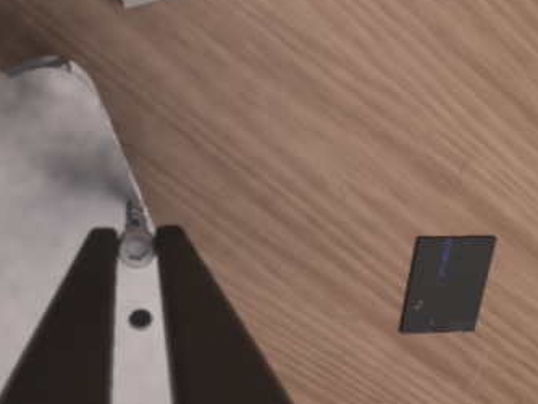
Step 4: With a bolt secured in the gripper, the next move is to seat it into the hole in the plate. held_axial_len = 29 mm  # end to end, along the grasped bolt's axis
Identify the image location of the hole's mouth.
(140, 319)
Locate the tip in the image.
(135, 207)
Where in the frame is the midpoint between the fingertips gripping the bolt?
(136, 237)
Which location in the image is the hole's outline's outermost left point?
(129, 322)
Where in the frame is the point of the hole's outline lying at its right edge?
(151, 317)
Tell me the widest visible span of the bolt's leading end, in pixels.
20
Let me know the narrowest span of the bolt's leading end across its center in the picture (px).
19
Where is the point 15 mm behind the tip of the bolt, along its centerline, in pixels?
(136, 228)
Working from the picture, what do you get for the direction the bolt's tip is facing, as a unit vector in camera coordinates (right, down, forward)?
[-0.03, -0.34, 0.94]
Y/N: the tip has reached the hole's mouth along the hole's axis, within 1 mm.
no
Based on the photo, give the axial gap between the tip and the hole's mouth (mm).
3.7
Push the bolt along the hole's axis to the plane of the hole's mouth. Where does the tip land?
(134, 202)
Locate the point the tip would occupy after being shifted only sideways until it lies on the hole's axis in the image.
(141, 327)
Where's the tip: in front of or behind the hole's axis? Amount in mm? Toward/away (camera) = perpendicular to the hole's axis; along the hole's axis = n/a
32.6 mm in front
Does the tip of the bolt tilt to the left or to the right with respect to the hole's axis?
right
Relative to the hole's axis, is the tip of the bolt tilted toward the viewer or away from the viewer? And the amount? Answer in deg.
4° away
